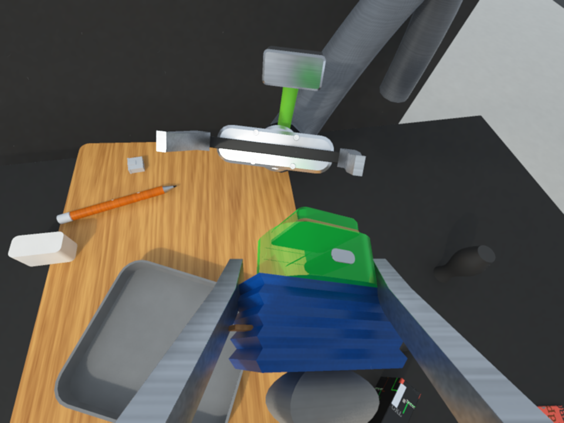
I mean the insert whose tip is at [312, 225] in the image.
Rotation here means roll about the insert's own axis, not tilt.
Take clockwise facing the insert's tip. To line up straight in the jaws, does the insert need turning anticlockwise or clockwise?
clockwise
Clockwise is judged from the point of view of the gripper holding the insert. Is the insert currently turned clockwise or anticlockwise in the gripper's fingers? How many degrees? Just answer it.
clockwise, 27 degrees
